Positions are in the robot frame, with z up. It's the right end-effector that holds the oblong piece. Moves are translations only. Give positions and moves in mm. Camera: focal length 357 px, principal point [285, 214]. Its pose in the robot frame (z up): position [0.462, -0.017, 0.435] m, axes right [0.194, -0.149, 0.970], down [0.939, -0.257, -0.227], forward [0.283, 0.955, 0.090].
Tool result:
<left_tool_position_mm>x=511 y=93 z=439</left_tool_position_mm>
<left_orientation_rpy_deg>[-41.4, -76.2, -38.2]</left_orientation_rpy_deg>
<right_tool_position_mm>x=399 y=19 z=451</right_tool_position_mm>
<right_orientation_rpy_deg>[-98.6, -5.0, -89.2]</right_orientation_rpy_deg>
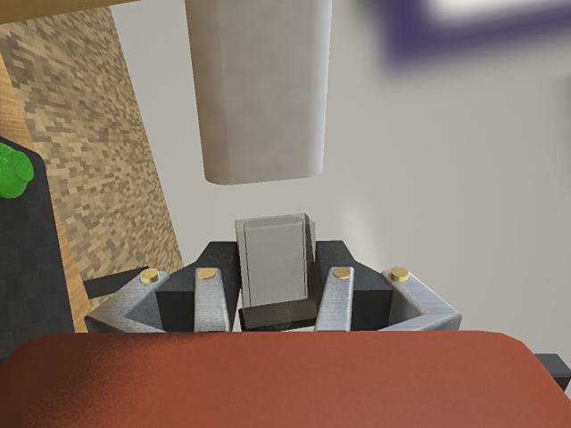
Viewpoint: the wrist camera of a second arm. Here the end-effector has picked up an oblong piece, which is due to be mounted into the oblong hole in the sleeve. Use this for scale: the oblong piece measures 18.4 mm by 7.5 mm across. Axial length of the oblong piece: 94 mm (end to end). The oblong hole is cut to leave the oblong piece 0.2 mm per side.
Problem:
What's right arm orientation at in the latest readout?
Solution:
[-98.6, -5.0, -89.2]
